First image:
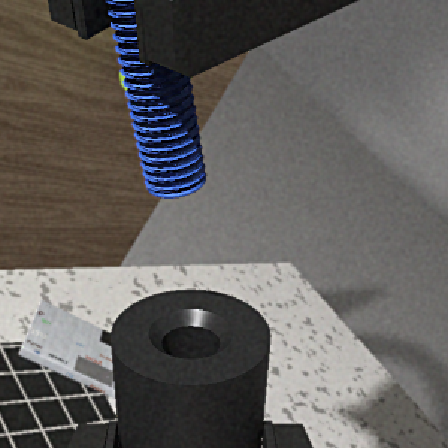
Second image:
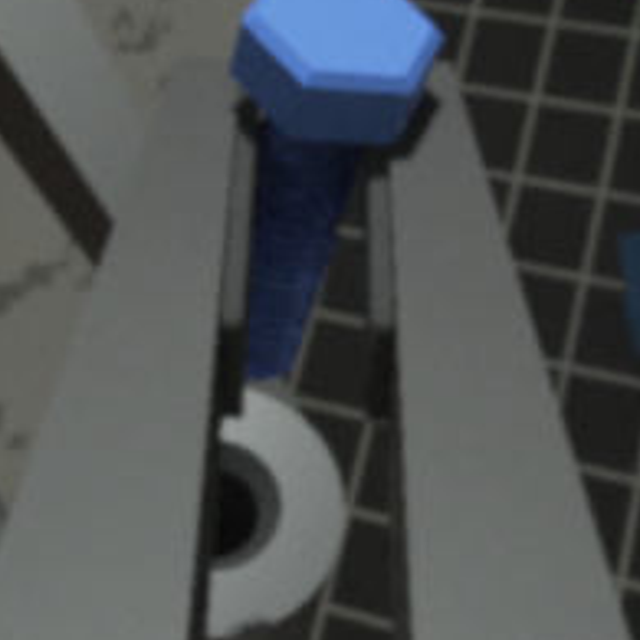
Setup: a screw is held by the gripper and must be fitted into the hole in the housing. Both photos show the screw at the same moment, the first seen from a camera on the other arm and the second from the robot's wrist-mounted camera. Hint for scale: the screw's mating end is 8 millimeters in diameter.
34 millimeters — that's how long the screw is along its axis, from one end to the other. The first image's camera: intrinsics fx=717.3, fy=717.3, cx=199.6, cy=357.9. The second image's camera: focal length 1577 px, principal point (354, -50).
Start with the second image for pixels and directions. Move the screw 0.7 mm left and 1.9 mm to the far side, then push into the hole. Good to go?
Not yet. That move goes the wrong way. Tilt the screw's rear end 4° left and 9° to the near side, pivoting on its tip. Shift the screw 0.7 mm left and 1.9 mm to the near side. Then push it straight in.
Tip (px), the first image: (176, 183)
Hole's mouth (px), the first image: (190, 332)
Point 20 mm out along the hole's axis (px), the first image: (191, 211)
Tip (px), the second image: (251, 344)
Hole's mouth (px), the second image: (213, 503)
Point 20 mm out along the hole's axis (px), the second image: (233, 390)
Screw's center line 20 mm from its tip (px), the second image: (302, 169)
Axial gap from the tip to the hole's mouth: 24.3 mm
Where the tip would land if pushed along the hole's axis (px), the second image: (224, 485)
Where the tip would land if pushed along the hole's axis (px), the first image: (178, 336)
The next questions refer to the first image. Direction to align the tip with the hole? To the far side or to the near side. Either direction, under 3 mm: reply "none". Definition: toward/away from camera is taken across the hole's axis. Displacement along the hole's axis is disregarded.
none
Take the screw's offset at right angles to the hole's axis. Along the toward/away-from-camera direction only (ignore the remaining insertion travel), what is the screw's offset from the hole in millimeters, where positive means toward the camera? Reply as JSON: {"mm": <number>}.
{"mm": 0.8}
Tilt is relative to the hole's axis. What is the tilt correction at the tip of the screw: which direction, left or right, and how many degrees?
Left, 9°
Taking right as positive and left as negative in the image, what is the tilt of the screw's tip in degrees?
9°
